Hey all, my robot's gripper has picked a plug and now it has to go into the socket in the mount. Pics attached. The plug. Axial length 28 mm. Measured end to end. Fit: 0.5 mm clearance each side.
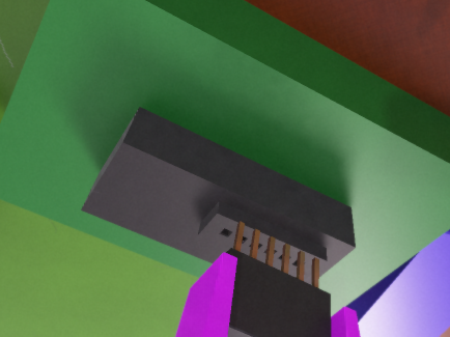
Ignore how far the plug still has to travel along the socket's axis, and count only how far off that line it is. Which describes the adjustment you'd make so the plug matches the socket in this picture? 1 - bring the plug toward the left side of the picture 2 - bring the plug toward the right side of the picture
1

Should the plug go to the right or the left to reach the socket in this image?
The left

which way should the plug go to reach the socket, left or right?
left

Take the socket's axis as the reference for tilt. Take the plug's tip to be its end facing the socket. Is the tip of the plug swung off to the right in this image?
Yes.

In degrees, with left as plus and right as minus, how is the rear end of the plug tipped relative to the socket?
+2°

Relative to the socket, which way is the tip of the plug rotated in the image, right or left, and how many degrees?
Right, 2 degrees

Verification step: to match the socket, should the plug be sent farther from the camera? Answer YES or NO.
YES

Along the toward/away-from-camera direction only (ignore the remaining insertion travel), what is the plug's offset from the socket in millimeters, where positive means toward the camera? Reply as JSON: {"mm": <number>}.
{"mm": 7.8}

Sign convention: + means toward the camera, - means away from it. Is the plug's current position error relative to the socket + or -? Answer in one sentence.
The error is +.
